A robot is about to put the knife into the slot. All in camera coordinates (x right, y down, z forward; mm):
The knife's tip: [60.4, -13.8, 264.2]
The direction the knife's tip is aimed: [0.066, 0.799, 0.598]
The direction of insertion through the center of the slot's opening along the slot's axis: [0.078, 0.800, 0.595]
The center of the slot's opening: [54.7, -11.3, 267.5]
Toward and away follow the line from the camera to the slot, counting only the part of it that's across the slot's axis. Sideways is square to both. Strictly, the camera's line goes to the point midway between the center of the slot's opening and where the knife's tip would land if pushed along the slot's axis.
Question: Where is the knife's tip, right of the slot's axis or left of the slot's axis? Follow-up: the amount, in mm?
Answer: right, 6 mm

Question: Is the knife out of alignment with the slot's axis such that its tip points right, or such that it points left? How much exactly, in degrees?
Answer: left, 1 deg

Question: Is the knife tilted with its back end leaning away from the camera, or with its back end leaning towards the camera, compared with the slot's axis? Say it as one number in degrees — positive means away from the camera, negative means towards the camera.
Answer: 0
